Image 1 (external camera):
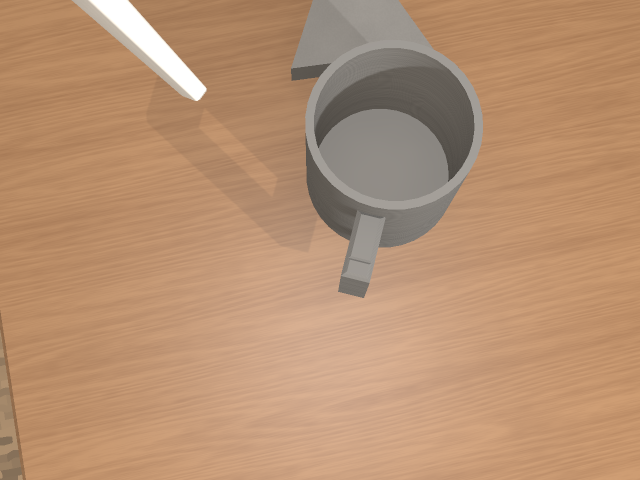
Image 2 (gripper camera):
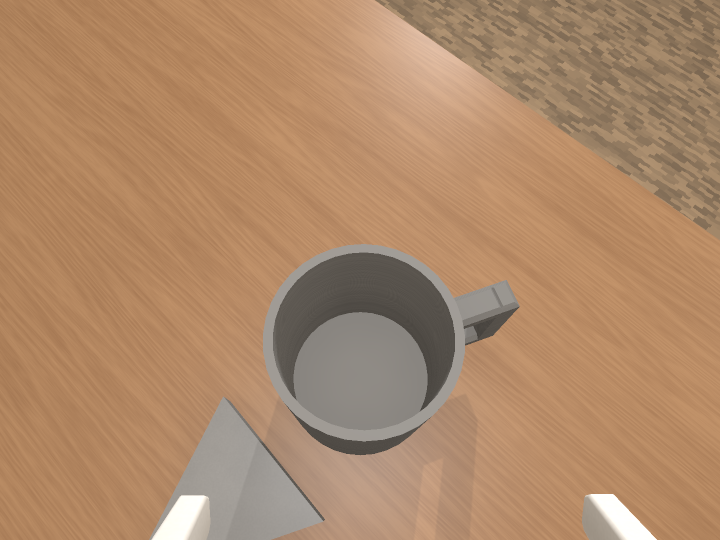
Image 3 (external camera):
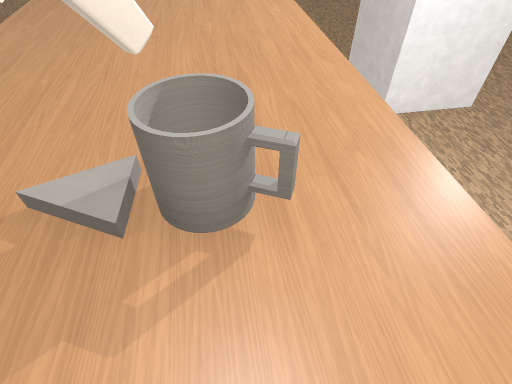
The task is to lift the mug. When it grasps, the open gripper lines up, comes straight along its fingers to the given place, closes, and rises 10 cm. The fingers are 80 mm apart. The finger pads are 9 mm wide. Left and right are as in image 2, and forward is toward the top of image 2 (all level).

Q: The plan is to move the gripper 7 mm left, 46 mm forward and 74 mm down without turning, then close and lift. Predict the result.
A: It's held firmly, and lifts cleanly.

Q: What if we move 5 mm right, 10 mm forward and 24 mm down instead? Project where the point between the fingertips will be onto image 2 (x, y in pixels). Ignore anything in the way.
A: [407, 463]

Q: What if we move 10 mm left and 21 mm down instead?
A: [349, 507]

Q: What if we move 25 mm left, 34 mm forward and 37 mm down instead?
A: [303, 384]

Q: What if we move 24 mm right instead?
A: [508, 510]
